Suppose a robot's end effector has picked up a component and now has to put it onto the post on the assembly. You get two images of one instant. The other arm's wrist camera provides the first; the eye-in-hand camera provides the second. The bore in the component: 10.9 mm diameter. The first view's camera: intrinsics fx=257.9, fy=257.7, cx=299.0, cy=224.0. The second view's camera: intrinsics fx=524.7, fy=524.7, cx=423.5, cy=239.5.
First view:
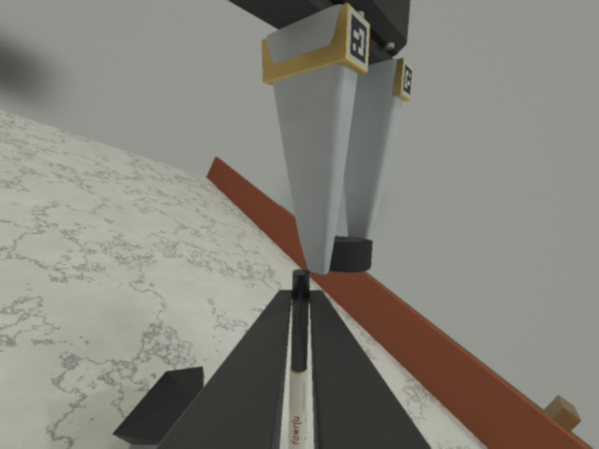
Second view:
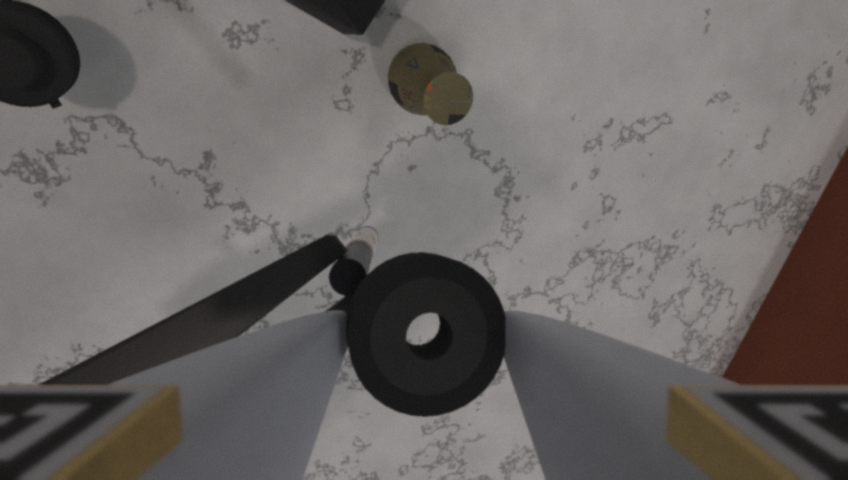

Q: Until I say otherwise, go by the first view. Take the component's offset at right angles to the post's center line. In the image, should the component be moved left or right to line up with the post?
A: Left

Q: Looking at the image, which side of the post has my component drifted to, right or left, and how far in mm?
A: Right, 20 mm

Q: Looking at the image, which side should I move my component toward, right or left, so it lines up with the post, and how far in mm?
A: Left, 20 mm

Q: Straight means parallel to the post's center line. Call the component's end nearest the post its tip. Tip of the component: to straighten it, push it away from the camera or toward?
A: Away

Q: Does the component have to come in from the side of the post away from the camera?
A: Yes

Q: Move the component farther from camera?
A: No
